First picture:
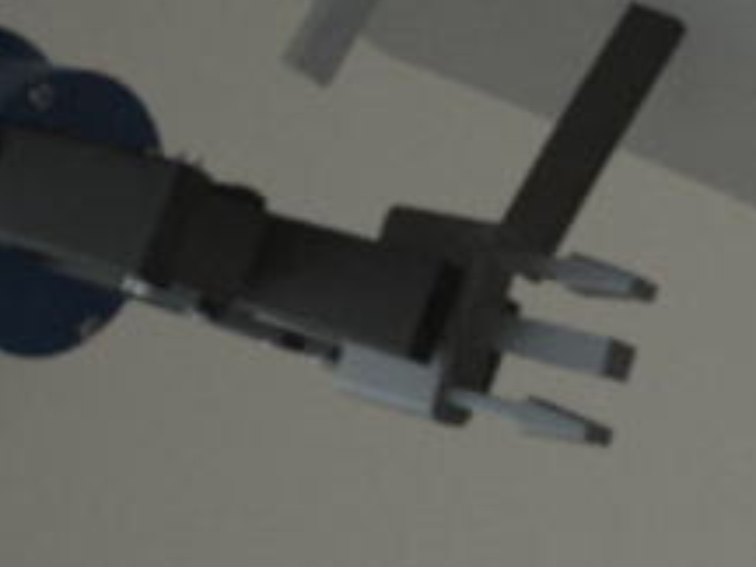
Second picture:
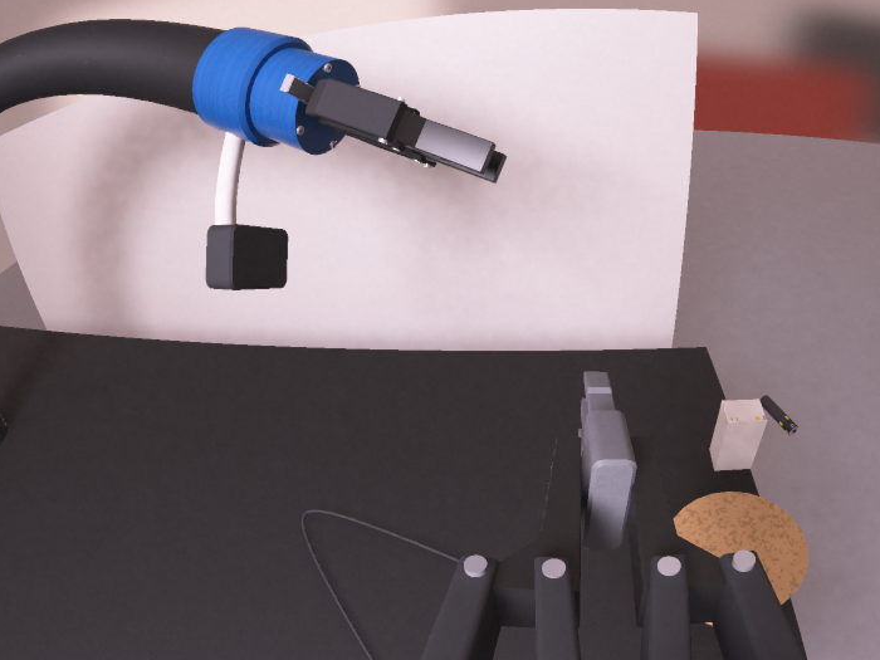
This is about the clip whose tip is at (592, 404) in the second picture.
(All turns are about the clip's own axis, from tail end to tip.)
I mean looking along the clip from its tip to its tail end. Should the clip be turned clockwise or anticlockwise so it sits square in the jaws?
Clockwise
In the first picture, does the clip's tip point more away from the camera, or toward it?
Toward
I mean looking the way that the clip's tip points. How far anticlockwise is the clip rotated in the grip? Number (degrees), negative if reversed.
-4
